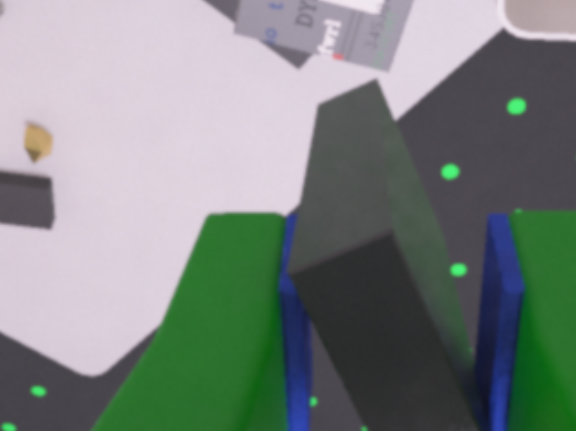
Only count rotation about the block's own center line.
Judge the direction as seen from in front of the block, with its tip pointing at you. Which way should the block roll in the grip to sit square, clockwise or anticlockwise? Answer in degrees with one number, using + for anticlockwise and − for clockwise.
23

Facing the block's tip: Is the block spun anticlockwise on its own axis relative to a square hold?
no
